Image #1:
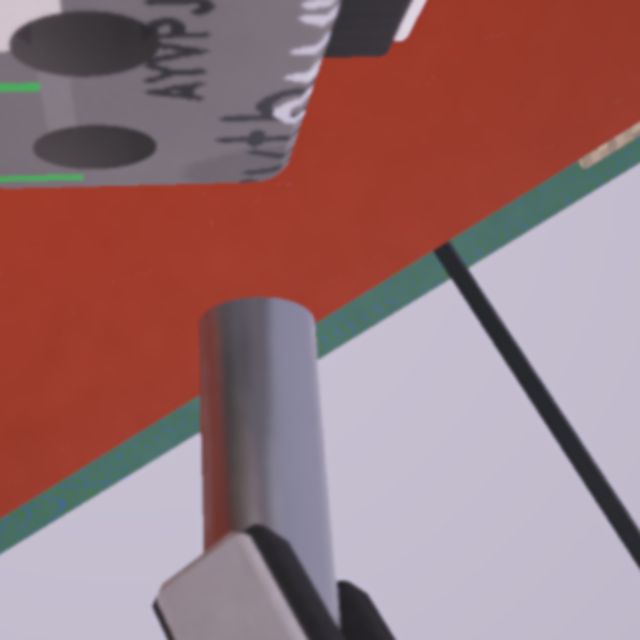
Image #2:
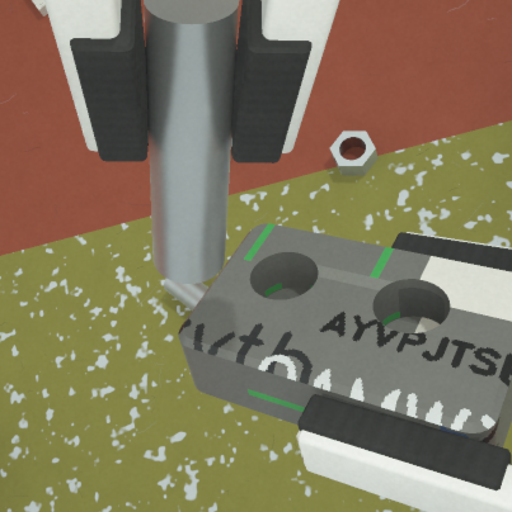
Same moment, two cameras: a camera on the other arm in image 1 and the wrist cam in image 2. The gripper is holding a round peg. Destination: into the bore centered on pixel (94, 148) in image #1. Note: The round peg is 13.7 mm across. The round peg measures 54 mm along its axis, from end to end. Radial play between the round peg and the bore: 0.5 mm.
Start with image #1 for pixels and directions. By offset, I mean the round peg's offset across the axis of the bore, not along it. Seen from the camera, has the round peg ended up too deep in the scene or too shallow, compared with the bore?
Too deep
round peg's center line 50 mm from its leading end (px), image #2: (191, 26)
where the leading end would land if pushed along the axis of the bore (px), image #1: (246, 167)
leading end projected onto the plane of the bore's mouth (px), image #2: (209, 326)
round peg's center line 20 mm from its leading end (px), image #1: (264, 489)
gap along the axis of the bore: 20 mm
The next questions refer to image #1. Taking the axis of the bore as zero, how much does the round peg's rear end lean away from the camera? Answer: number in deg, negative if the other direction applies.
-14
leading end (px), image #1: (255, 324)
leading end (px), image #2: (188, 256)
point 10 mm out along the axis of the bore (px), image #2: (276, 240)
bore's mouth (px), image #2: (283, 275)
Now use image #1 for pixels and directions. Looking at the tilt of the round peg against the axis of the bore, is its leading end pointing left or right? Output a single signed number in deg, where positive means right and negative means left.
1
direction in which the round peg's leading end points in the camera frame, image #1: [0.01, -0.82, 0.57]
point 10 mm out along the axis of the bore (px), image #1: (96, 229)
